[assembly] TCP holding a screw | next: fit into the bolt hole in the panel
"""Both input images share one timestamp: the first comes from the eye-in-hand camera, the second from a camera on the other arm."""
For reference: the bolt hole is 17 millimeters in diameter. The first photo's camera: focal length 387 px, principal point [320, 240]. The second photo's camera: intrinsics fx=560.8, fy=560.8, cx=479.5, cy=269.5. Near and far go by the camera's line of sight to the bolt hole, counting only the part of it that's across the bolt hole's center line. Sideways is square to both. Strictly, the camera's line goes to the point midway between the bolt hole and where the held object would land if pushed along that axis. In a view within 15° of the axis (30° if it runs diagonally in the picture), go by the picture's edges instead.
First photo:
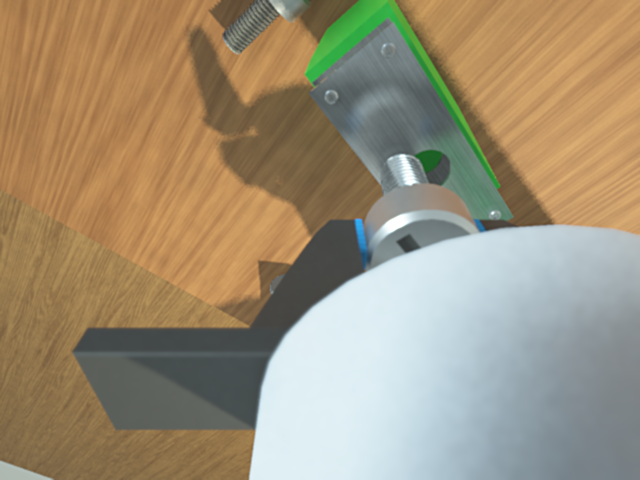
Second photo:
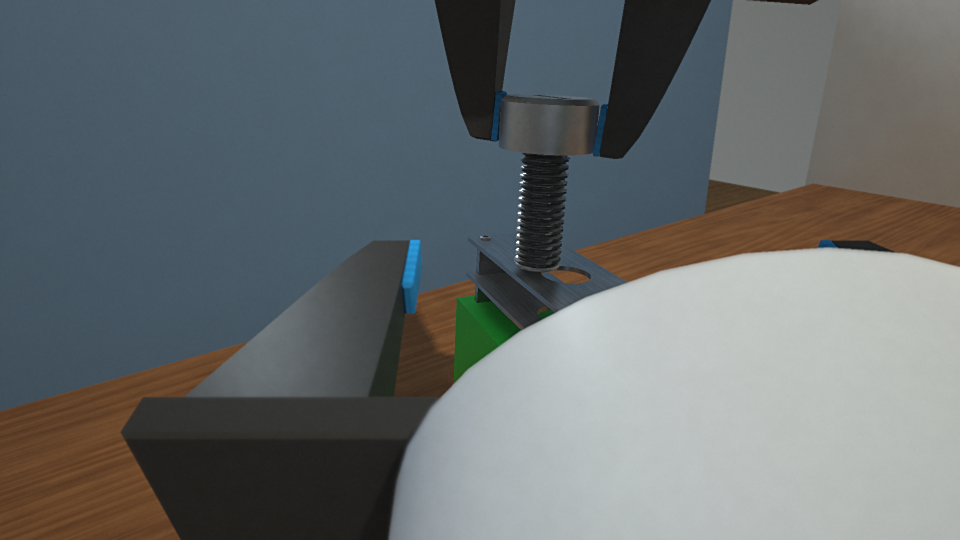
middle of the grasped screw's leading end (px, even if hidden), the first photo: [401, 173]
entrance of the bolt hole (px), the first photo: [427, 171]
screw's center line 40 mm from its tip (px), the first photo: [416, 232]
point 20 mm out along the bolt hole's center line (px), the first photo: [438, 196]
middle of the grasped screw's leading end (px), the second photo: [536, 264]
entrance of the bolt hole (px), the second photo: [565, 274]
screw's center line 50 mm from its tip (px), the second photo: [549, 113]
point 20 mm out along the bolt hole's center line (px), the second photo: [572, 216]
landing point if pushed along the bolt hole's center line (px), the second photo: [536, 270]
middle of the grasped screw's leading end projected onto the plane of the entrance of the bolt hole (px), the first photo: [400, 171]
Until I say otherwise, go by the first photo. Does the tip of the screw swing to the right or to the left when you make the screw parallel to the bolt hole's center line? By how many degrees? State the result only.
0°
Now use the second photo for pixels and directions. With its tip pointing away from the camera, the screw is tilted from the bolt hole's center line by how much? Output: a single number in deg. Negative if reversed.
0
